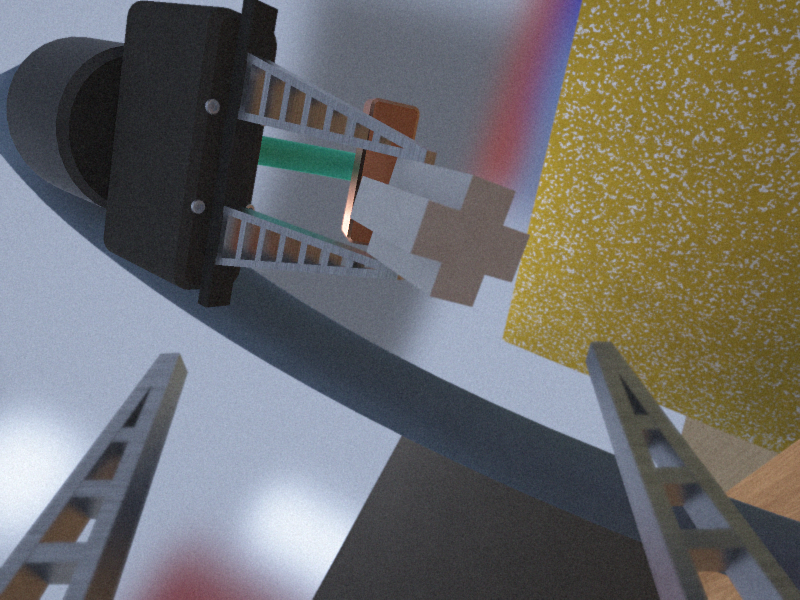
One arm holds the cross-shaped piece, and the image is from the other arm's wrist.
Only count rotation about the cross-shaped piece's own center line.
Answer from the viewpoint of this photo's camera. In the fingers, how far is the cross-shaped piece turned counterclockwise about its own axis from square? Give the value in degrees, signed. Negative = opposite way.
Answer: -6

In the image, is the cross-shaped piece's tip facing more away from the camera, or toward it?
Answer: toward
